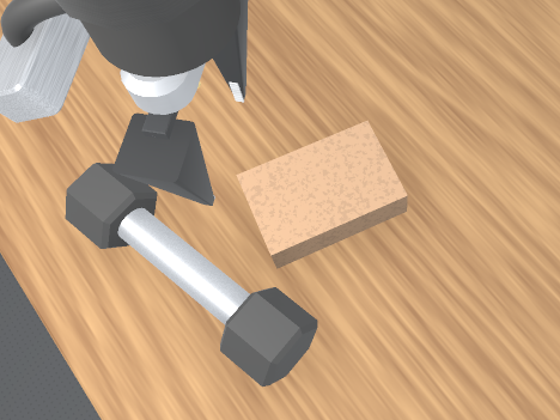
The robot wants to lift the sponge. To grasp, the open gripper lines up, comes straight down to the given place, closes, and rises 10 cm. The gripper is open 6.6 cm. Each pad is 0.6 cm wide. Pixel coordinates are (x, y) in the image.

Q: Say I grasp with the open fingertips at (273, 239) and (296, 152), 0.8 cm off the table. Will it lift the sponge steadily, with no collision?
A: No.
